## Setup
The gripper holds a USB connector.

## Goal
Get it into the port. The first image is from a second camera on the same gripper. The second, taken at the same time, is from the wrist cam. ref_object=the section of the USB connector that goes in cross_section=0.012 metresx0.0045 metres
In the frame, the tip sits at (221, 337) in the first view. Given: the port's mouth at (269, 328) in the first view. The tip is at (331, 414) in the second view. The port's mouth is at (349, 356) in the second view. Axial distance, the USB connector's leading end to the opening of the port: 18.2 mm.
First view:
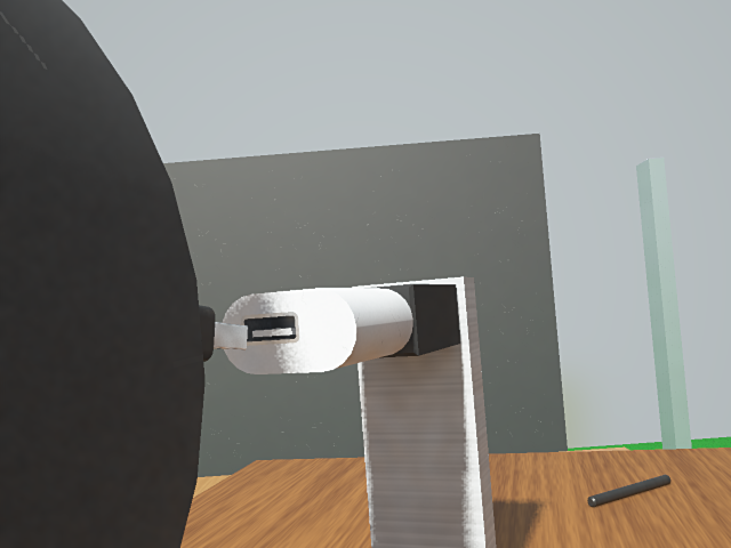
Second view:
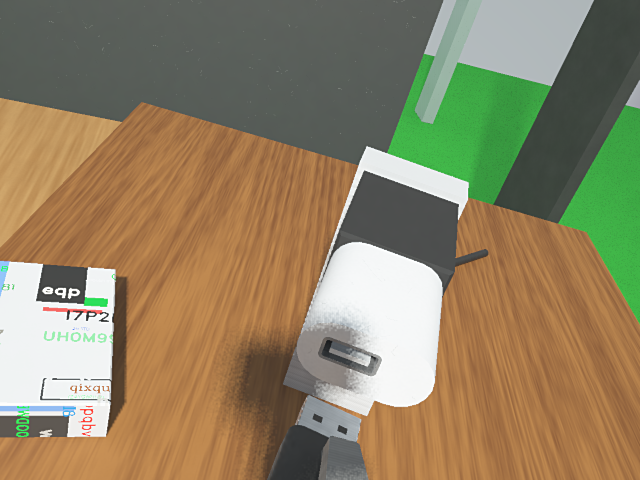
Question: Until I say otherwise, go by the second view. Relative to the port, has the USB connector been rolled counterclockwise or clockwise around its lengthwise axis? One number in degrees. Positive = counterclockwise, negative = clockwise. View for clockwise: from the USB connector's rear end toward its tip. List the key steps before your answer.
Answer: Across its tip, its midline runs from (304, 401) to (357, 426)
Matched to the port, that would run from (303, 403) to (358, 425)
So it's rolled about 4° clockwise
So: -4
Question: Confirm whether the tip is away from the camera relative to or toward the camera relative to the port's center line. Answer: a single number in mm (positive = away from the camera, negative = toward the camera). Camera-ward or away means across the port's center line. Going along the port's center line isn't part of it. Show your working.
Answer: The second view: tip at (331, 414), port at (349, 356)
The first view: tip at (221, 337), port at (269, 328)
Let g be the gap along the axis, d the offset away from the second view's camera, and s the offset to the right in the second view
s ≈ -0.5 mm
In the second view it looks 12.2 mm out along the axis: 0.64 g + 0.76 d = 12.2
In the first view it looks 0.6 mm across the axis (down is positive): 1.0 d - 0.06 s = 0.6
Solving: g = 18.4 mm, d = 0.6 mm
So: 0.6
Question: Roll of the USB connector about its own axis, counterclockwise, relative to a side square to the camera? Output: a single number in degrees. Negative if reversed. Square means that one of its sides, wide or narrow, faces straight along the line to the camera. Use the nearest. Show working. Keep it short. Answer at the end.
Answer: Across its tip, its midline runs from (304, 401) to (357, 426)
Square to the camera, that would run from (302, 405) to (359, 423)
So it's rolled about 9° clockwise
So: -9
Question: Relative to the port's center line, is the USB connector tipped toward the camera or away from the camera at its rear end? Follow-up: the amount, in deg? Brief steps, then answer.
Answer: Tip at (331, 414)
10 mm back along its center line: (321, 446)
If it were straight, that would be at (320, 451)
The difference has a component of 4.3 px toward the camera
At about 3.66 px/mm, that's 4.3 / 3.66 = 1.2 mm
Its rear end leans asin(1.2 / 10) = 7° that way, so its tip points away from the camera
So: 7° toward
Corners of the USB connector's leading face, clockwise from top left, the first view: (196, 325), (248, 325), (247, 349), (194, 348)
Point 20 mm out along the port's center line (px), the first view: (217, 334)
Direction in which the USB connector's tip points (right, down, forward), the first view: [0.39, 0.13, 0.91]
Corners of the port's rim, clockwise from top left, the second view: (327, 338), (379, 358), (372, 374), (320, 354)
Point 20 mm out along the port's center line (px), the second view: (332, 419)
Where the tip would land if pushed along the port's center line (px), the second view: (346, 357)
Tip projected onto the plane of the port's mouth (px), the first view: (268, 331)
